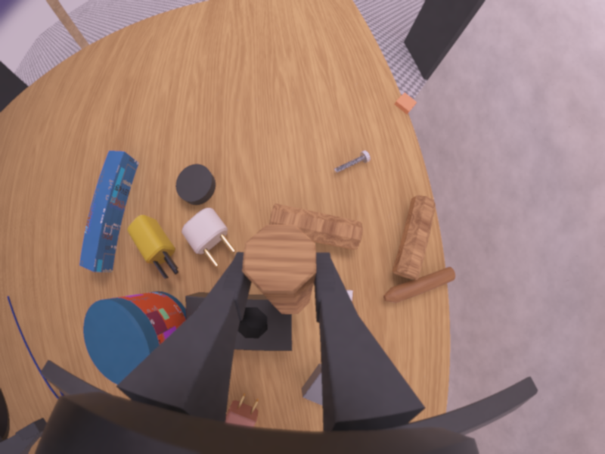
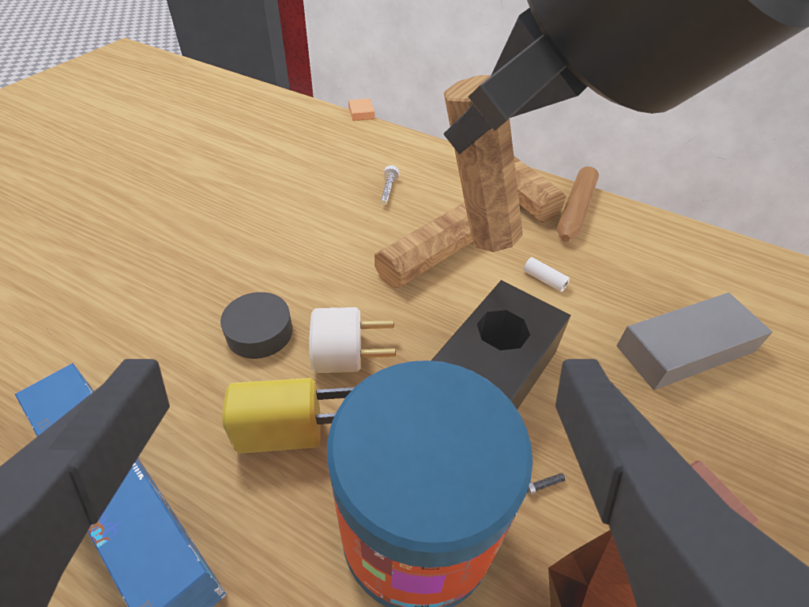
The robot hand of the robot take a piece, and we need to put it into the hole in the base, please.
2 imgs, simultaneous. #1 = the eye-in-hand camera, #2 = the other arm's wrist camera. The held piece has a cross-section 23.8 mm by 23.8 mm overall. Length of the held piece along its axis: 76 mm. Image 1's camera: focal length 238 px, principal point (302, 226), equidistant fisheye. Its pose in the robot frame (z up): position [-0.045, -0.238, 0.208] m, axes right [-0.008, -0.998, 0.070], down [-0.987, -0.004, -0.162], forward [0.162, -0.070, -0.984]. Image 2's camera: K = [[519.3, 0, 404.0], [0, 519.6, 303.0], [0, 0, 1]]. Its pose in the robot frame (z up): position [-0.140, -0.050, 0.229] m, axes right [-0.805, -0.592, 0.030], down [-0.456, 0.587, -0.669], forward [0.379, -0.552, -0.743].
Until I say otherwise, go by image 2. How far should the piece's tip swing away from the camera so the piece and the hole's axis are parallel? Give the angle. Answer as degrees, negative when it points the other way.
2

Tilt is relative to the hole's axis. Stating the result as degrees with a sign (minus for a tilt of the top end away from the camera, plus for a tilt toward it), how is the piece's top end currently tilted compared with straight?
-2°

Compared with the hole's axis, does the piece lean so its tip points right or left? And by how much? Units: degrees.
Right, 17 deg

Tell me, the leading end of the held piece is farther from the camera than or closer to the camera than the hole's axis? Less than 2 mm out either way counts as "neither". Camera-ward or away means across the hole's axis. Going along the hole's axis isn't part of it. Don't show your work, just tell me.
Farther

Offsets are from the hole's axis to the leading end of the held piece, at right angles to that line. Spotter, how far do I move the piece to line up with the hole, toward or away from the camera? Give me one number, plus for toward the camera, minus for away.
+35.6 mm

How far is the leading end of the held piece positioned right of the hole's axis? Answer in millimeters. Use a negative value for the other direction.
-13.5
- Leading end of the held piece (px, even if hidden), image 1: (290, 295)
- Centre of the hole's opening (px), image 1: (251, 323)
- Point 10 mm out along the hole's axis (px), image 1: (249, 326)
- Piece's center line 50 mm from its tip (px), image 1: (284, 275)
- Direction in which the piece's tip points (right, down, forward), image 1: [0.00, 0.43, 0.90]
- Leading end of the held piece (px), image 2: (496, 237)
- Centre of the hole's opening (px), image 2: (503, 329)
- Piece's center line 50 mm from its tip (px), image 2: (482, 144)
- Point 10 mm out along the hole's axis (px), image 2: (506, 316)
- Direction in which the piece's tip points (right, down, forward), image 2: [0.24, 0.73, 0.64]
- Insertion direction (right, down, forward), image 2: [-0.03, 0.67, 0.74]
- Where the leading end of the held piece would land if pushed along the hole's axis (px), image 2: (488, 274)
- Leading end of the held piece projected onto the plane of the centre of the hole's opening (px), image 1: (289, 290)

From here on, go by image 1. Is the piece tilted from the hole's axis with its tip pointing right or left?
Right

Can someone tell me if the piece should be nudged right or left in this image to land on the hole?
It should be nudged left.
